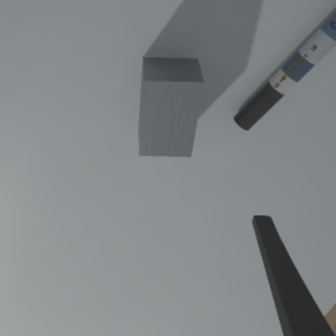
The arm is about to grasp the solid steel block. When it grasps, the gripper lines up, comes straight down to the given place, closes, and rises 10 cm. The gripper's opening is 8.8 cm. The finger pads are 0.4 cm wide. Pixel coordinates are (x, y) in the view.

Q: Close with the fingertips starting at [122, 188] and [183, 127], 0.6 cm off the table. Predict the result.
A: A finger hits the solid steel block on the way in.
